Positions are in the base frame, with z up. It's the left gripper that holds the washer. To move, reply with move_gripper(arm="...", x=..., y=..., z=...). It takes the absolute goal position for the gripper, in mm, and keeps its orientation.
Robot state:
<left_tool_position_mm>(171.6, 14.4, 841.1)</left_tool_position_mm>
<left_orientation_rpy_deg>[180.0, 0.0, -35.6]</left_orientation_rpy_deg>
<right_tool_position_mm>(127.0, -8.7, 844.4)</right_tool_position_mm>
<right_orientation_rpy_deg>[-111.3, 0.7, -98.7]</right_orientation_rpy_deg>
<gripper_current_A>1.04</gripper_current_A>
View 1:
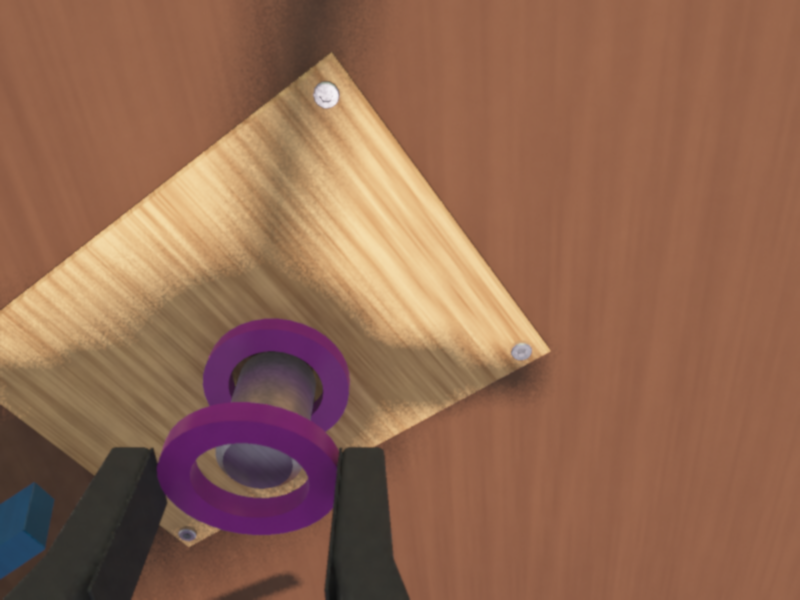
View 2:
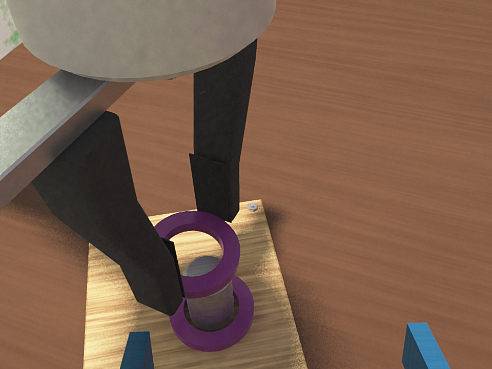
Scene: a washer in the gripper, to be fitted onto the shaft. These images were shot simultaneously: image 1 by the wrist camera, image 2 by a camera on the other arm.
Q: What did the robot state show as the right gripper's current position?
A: (127.0, -8.7, 844.4)
